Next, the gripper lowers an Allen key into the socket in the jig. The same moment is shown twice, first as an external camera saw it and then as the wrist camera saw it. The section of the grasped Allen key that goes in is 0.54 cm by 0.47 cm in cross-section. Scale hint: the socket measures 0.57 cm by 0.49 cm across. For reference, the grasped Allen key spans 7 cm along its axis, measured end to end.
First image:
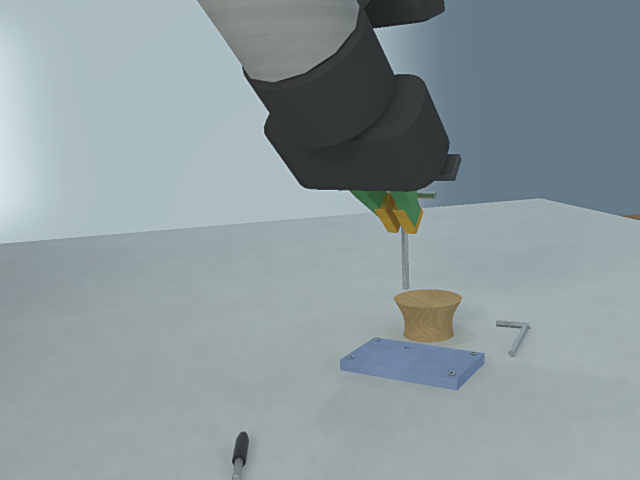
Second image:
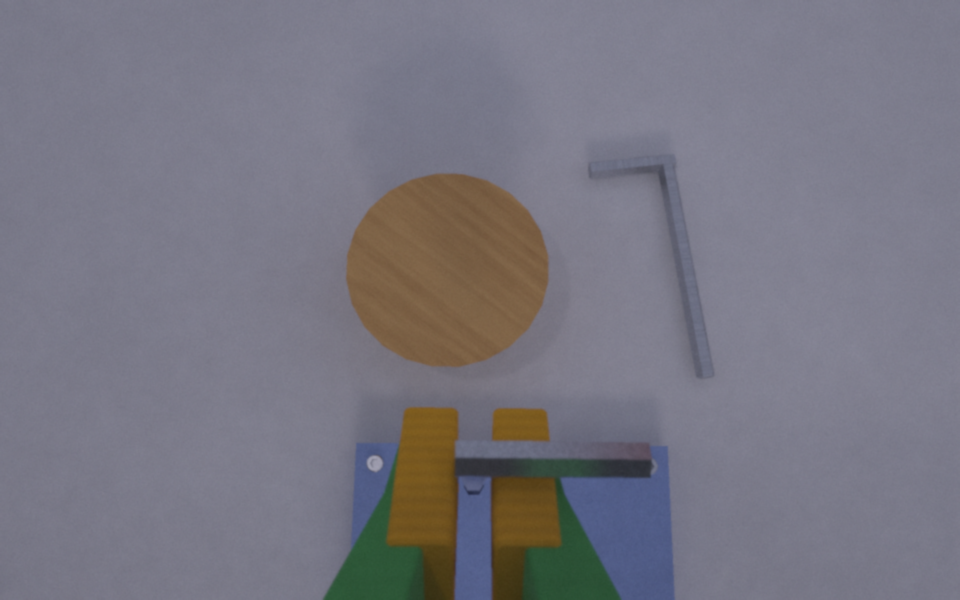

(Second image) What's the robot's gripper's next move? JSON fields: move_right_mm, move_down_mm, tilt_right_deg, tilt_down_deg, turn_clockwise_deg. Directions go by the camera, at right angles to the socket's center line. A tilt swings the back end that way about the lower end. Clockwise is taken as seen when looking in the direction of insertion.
{"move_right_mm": 0.0, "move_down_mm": -0.1, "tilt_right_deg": 0, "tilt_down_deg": 0, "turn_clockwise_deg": 0}
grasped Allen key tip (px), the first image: (405, 288)
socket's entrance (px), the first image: (407, 347)
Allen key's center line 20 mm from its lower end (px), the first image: (405, 261)
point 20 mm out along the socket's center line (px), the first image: (406, 320)
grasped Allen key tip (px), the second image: (473, 479)
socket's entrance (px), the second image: (473, 485)
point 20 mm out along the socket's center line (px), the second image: (473, 483)
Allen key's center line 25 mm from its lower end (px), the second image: (474, 473)
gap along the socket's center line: 44 mm
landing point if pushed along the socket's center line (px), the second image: (473, 486)
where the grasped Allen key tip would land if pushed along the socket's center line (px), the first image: (407, 347)
